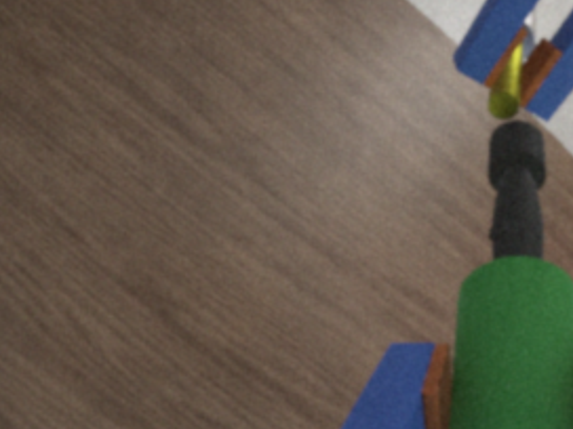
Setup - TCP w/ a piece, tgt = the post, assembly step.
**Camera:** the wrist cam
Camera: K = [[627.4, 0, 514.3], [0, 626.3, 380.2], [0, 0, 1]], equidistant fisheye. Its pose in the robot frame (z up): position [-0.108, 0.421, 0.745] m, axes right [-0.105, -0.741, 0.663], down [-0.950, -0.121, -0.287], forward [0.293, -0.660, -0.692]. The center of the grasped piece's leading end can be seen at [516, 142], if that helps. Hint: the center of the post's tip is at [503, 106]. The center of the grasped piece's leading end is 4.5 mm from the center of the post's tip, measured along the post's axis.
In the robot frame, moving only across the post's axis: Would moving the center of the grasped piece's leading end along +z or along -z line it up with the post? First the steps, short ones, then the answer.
Move right ≈ -3.9 mm, along [-0.16, -0.77, 0.62]
Move to the far side ≈ -7.7 mm, along [-0.33, -0.55, -0.77]
z: -3.9 × 0.62 + -7.7 × -0.77 = 3.5 mm
Final answer: +z

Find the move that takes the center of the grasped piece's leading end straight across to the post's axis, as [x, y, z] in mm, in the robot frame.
[3.2, 7.2, 3.5]

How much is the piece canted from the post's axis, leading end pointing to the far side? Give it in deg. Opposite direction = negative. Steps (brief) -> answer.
If it were straight, the piece would be seen about 31° from end-on
It's seen about 33° from end-on
Its tail end leans 33 - 31 = 2° to the far side, so its leading end points to the near side
Final answer: -2

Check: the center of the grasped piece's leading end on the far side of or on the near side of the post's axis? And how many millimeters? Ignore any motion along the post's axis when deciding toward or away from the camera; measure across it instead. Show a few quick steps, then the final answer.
Leading end at [516, 142], post at [503, 106]
Gap along the axis ≈ 4.5 mm
Pushed straight on, it lands at [517, 133]
Its miss has a component of 26.3 px to the far side
Scale that way ≈ 3.41 px/mm
Offset = 26.3 / 3.41 = 7.7 mm
Final answer: far side, 7.7 mm

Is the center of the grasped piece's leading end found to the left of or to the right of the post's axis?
right

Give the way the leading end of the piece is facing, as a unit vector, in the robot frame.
[0.94, -0.28, -0.17]

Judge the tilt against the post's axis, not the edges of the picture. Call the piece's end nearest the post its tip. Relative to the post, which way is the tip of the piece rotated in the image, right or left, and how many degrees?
Left, 2 degrees

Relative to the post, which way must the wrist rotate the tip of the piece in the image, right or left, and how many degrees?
Right, 2 degrees
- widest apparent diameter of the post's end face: 32 px
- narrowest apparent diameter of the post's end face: 27 px
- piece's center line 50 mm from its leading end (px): [518, 285]
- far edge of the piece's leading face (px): [514, 164]
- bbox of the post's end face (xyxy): [487, 92, 519, 119]
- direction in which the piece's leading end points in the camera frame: [0.00, -0.81, 0.58]
